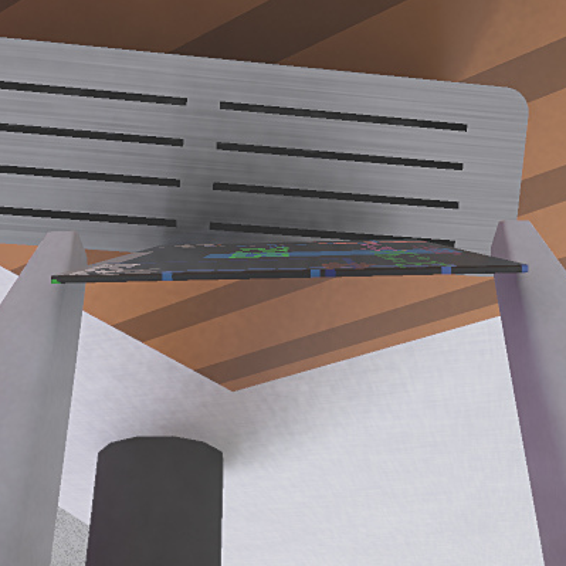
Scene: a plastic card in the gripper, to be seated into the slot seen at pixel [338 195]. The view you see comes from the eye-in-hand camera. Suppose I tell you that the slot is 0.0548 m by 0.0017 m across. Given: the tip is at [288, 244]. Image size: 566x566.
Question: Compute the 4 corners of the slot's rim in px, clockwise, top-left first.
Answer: [216, 182], [456, 201], [455, 209], [215, 190]
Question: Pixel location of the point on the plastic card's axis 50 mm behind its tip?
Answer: [288, 256]
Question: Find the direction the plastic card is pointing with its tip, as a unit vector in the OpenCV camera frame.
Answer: [0.01, 0.03, 1.00]
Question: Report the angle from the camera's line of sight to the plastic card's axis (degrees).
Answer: 2.3°
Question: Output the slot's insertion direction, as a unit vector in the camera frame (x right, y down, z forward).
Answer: [-0.12, -0.08, 0.99]
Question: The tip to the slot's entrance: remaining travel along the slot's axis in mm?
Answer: Unclear when looking along the axis: probably 0 to 8 mm. A look from the side would settle it.
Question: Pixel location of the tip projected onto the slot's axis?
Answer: [342, 198]
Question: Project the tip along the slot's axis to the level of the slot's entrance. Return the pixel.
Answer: [285, 240]
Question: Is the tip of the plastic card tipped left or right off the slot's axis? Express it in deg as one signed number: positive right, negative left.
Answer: 7.6
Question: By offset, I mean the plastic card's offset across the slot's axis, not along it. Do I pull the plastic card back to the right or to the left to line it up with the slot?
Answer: right
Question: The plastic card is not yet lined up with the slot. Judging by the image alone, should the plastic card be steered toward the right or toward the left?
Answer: Toward the right
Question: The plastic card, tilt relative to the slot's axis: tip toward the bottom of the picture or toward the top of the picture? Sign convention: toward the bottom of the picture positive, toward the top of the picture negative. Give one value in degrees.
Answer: 6.6
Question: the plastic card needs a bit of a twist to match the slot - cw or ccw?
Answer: cw
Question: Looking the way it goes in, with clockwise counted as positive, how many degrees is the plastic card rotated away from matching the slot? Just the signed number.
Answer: -6.2
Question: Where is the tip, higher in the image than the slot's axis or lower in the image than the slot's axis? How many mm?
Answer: Lower, 9.6 mm
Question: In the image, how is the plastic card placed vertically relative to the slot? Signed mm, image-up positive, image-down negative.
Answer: -9.6 mm
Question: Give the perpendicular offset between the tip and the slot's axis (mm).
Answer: 15.1 mm
